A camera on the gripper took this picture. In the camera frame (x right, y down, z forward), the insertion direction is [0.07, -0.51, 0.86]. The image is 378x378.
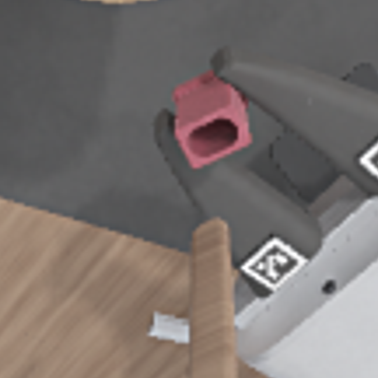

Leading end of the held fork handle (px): (209, 225)
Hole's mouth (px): (212, 137)
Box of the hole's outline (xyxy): [186, 117, 238, 157]
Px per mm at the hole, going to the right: 3.9
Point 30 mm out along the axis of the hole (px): (214, 177)

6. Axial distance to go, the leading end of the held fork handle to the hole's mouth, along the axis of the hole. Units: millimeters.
Hard to tell at this size: roughly 22 to 45 mm. A closer look would help.

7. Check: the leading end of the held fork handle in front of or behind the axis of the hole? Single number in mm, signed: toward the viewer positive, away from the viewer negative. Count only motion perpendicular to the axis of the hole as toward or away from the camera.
-11.7

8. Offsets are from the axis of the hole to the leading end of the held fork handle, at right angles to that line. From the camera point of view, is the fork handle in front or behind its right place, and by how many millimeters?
Behind, 11.7 mm

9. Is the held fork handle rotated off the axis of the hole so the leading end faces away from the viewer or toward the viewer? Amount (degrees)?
0 degrees
